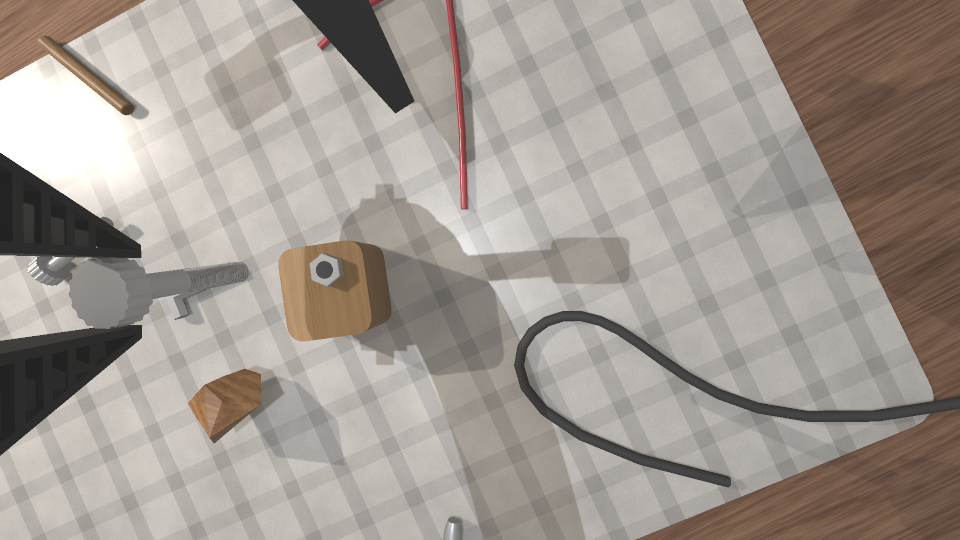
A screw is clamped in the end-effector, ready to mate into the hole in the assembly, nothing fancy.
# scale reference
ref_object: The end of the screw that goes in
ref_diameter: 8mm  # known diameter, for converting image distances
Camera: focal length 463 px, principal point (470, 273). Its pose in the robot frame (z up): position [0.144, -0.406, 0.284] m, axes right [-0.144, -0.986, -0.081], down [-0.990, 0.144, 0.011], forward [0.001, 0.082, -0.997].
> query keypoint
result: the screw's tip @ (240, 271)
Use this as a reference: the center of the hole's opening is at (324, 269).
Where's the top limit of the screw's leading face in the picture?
(239, 261)
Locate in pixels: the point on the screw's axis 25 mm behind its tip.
(188, 280)
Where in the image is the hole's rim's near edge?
(333, 269)
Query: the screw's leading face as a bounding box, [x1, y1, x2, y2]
[231, 261, 249, 281]
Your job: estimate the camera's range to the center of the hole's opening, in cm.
25.4 cm
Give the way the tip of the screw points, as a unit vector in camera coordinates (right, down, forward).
[0.19, -0.11, 0.97]
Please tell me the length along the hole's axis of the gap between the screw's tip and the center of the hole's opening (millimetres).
67.4
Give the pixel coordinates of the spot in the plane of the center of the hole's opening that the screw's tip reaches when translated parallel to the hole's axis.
(314, 270)
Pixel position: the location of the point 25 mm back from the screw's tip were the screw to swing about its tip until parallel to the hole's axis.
(196, 272)
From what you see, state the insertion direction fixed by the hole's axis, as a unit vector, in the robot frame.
[0.00, 0.00, -1.00]
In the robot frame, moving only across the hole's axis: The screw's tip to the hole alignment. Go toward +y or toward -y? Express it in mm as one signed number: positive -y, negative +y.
+5.4
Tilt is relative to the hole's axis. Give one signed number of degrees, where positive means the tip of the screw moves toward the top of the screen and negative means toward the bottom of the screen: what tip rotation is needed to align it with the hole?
-5.9
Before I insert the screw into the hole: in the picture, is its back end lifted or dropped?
Dropped
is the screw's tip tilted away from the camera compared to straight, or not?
no
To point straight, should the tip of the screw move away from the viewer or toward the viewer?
away
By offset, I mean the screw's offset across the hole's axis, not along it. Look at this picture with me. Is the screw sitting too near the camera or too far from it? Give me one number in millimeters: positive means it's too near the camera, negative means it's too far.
-5.4 mm
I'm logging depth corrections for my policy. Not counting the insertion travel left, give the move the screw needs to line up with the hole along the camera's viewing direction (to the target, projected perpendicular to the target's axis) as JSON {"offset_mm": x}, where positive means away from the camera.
{"offset_mm": -5.4}
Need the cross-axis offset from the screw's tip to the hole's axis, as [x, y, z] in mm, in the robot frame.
[-0.3, -5.4, 0.0]
